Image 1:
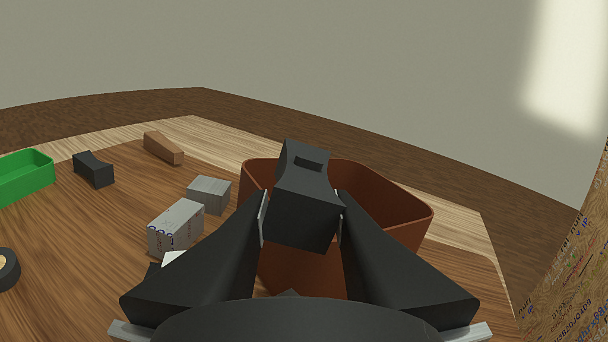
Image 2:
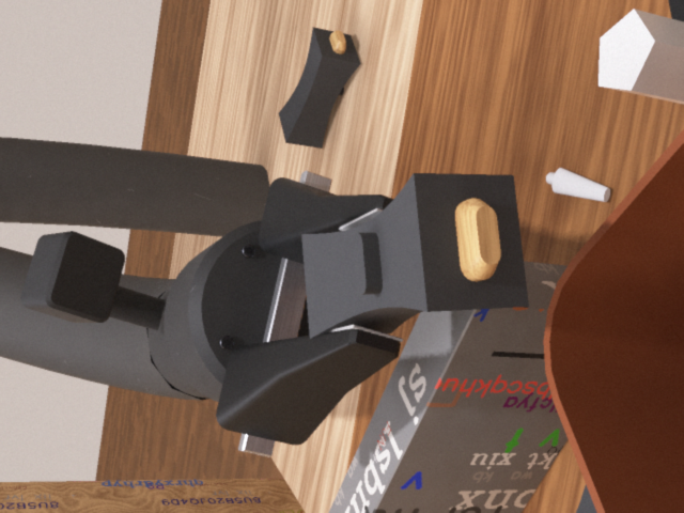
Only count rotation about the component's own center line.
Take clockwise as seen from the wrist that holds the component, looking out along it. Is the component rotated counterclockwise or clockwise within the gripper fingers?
clockwise
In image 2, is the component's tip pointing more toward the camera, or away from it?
toward
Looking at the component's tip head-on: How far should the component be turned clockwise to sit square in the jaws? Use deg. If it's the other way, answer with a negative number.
18
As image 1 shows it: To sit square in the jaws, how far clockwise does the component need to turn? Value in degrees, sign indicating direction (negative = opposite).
-18
